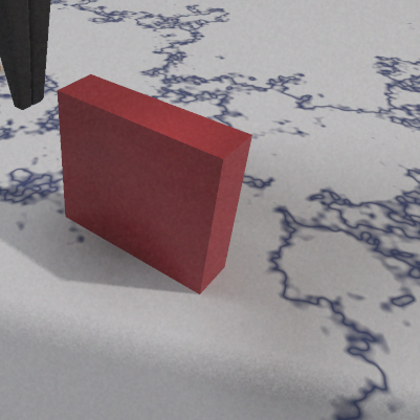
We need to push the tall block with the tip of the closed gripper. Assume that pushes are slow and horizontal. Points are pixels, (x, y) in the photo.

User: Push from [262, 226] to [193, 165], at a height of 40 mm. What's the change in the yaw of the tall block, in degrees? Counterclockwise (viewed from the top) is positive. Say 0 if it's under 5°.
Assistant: 7
